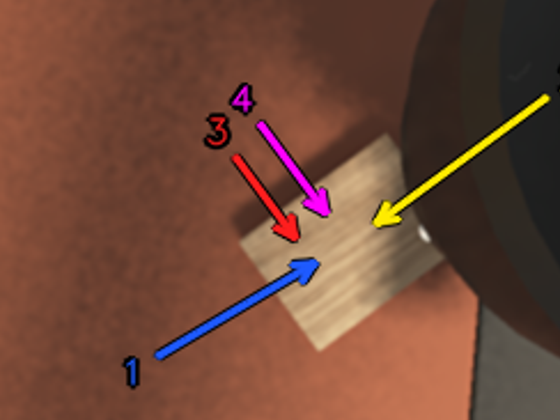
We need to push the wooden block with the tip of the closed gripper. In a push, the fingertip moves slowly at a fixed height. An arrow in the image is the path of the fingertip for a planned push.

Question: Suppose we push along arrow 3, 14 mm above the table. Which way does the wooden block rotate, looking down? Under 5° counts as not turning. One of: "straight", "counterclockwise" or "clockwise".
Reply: counterclockwise
